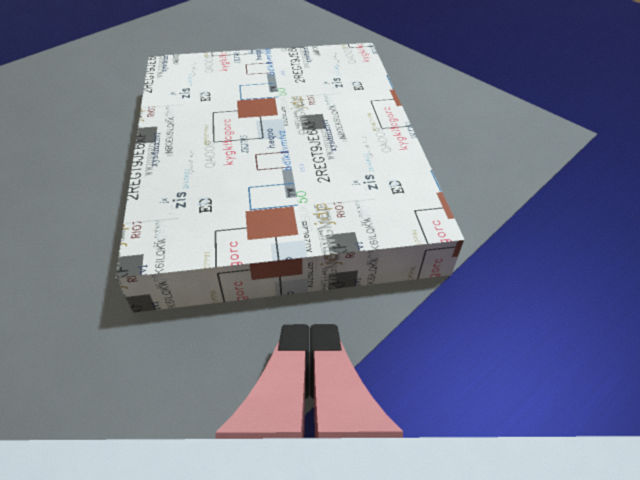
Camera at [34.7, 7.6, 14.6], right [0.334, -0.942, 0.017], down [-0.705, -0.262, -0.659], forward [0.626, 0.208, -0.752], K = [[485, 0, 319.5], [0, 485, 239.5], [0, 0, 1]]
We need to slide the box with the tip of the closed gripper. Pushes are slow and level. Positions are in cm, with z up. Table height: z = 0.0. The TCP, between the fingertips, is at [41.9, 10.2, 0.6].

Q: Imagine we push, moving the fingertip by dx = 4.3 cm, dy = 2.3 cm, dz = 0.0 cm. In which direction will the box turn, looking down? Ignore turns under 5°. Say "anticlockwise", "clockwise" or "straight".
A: straight
